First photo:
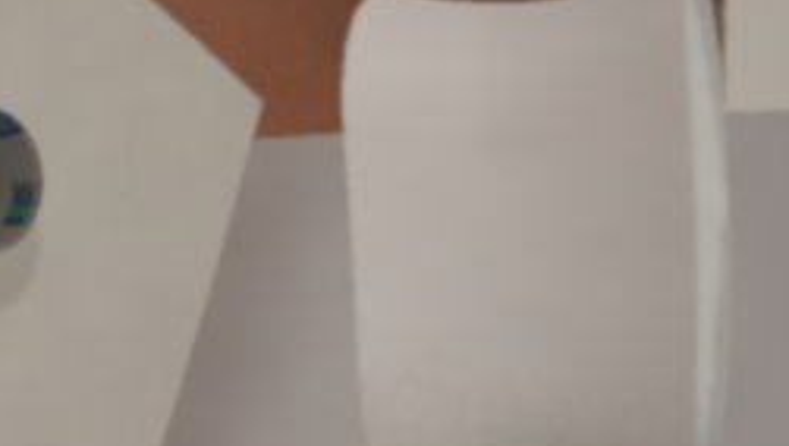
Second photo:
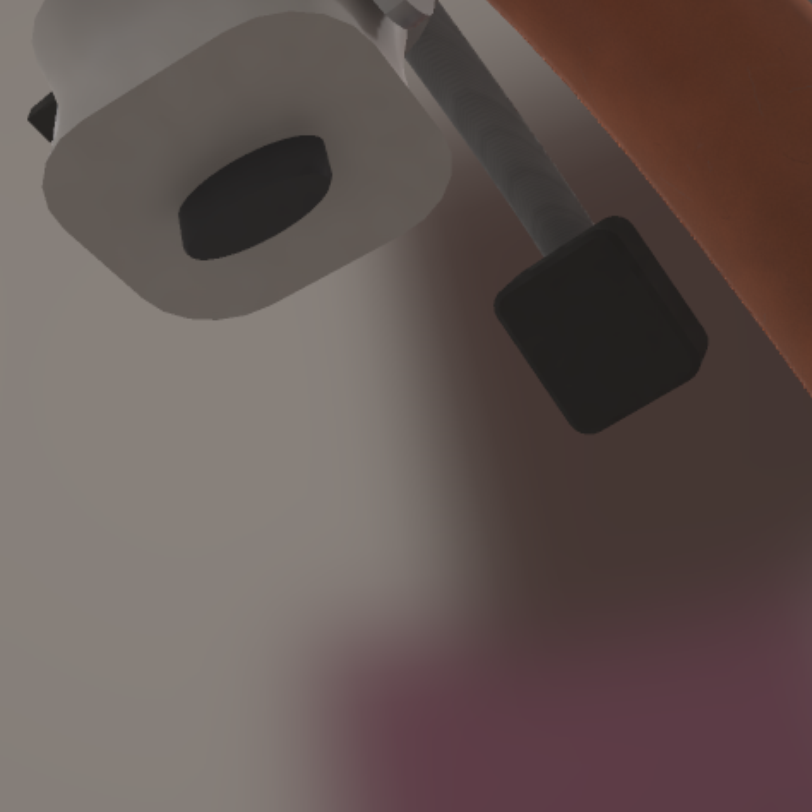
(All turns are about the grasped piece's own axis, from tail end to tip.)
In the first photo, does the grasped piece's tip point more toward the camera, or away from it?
Away

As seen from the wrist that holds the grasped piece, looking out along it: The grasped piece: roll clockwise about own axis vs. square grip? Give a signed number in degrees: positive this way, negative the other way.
-8

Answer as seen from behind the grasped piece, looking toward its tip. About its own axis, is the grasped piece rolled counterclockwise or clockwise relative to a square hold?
Counterclockwise
